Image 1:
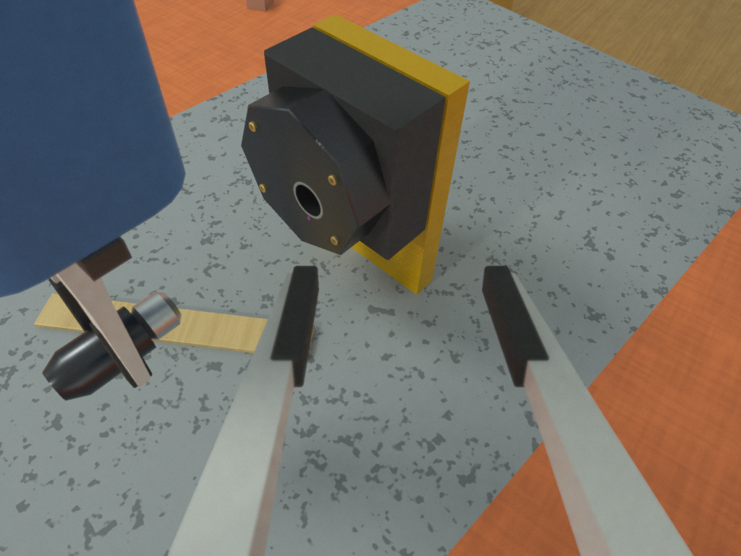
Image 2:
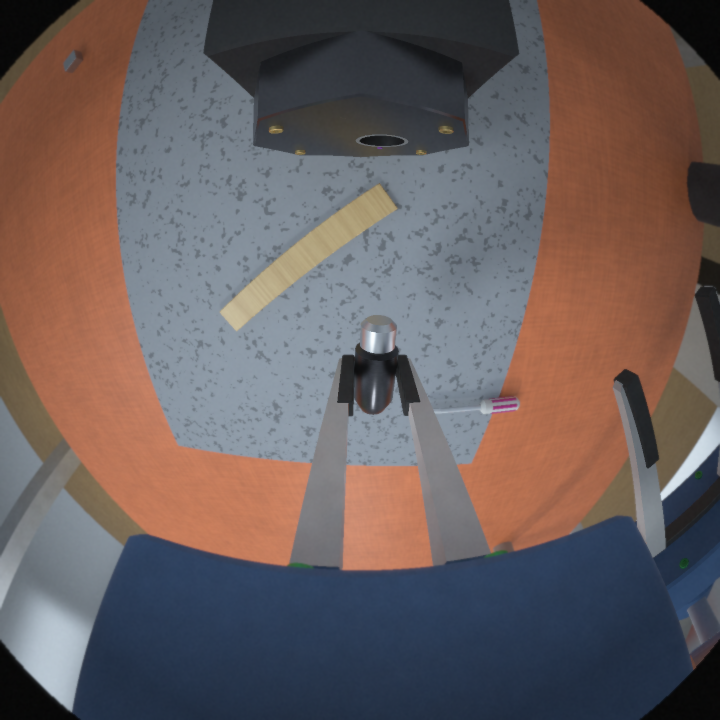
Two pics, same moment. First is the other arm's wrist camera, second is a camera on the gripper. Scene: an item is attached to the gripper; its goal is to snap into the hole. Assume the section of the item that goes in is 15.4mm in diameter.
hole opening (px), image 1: [308, 200]
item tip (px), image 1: [172, 304]
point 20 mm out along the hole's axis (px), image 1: [272, 224]
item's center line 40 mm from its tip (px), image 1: [73, 373]
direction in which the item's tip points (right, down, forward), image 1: [0.70, -0.57, 0.42]
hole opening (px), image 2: [381, 141]
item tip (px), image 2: [379, 319]
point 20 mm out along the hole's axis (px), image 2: [381, 193]
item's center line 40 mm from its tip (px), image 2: [373, 395]
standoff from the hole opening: 71 mm
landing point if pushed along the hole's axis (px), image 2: [382, 144]
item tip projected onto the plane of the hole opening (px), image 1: [309, 209]
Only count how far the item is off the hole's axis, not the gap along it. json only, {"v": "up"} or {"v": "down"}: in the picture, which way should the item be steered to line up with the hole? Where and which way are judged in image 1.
{"v": "up"}
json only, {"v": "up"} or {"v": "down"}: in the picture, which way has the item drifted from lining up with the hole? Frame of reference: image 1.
{"v": "down"}
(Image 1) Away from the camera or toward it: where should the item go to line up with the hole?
Toward it
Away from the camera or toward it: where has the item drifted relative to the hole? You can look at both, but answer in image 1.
Away from it
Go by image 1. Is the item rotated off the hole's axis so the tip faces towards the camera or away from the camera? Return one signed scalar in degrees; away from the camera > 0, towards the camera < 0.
-3
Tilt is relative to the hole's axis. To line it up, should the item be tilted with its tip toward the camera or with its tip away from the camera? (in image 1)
Tilt it 3° with its tip away from the camera.
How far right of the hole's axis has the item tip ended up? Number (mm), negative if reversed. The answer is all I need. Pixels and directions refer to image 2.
0
